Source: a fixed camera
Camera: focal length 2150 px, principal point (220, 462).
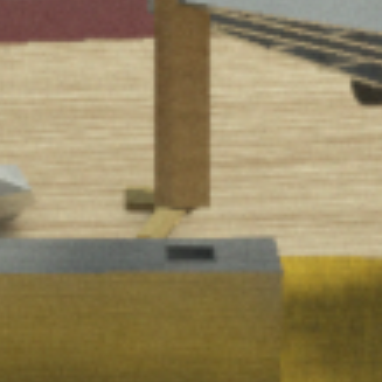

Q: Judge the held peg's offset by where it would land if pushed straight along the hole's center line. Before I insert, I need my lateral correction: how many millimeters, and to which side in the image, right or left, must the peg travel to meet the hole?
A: 1.8 mm, right

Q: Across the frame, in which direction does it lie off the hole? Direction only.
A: left

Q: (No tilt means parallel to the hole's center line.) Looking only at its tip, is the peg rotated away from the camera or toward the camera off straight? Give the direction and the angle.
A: Toward the camera, 20°
